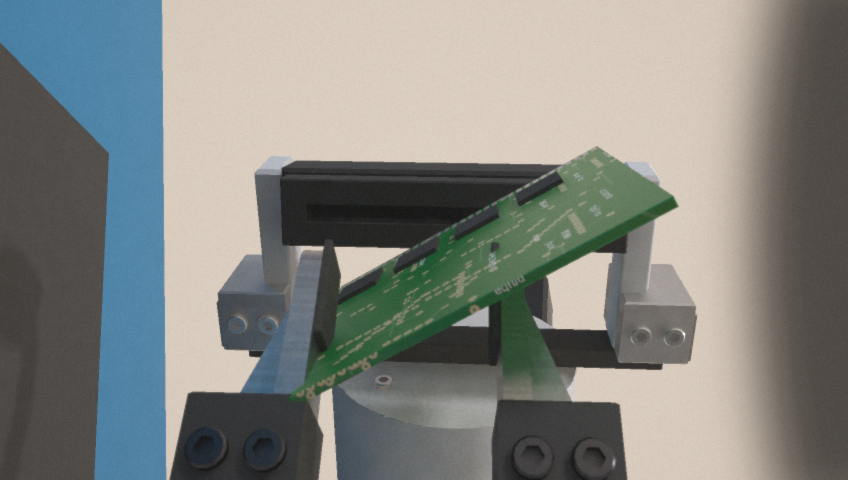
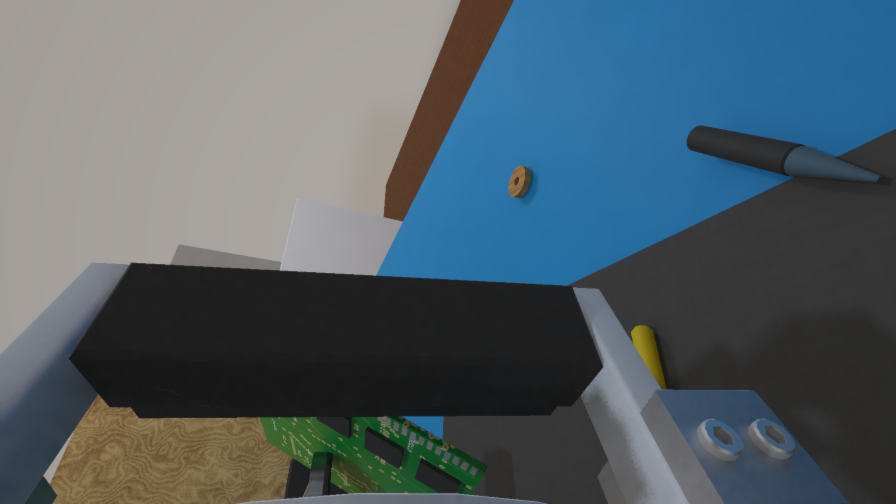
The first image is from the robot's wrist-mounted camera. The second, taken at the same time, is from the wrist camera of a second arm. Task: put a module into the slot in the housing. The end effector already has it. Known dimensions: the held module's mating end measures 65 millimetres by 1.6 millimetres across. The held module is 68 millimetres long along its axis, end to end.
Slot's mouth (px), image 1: (452, 216)
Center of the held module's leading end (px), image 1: (466, 221)
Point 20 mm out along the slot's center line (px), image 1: (449, 234)
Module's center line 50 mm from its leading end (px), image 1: (459, 282)
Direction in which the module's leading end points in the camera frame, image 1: [0.07, -0.22, 0.97]
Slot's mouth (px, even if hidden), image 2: (364, 380)
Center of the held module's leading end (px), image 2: (348, 390)
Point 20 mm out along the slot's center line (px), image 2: (361, 421)
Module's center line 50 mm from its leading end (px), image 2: (349, 471)
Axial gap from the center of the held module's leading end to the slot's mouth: 3 mm
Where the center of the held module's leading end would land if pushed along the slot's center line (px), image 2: (348, 383)
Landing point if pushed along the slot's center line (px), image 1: (466, 218)
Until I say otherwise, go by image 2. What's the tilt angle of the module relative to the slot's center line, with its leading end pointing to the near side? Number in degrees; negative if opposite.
0
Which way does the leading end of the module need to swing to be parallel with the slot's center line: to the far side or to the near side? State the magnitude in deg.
0°
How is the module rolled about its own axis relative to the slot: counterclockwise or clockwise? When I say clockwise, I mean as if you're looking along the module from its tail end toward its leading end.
Counterclockwise
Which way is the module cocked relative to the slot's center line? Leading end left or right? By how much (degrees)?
Left, 1°
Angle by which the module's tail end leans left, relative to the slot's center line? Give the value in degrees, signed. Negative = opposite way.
-1
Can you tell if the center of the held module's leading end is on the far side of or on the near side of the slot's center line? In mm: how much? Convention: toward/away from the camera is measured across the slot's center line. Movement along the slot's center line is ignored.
0 mm
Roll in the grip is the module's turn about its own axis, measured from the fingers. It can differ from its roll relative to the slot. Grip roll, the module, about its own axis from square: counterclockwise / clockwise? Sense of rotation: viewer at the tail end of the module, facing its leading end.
Counterclockwise
